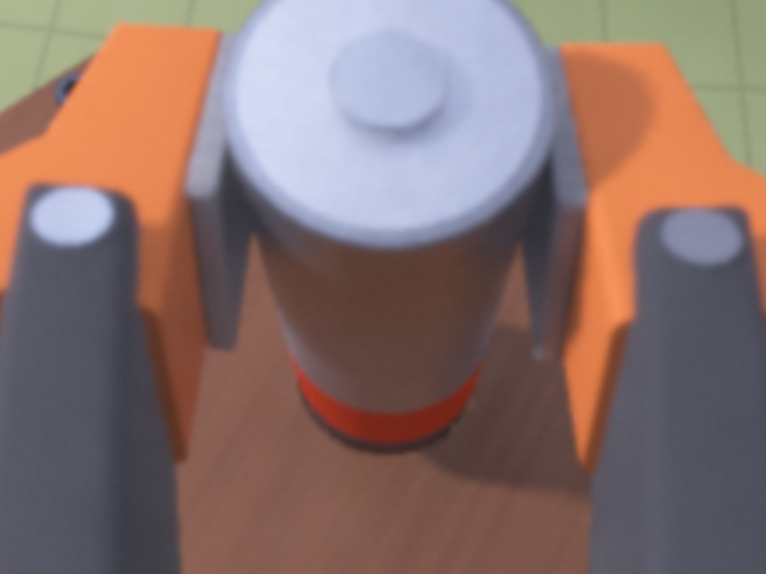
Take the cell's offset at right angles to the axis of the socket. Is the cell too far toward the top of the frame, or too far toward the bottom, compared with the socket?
Too far toward the bottom
